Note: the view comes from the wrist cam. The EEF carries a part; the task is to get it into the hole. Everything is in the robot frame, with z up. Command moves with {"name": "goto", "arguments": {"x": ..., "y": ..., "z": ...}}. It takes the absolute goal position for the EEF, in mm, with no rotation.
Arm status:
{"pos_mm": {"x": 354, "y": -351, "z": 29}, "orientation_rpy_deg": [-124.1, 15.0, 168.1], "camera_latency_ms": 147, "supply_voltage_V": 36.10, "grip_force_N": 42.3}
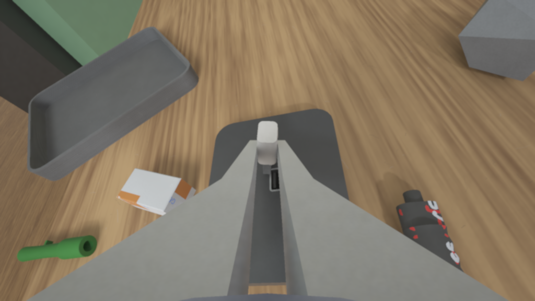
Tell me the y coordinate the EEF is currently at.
-351 mm

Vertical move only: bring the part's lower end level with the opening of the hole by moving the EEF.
{"name": "goto", "arguments": {"x": 354, "y": -351, "z": 28}}
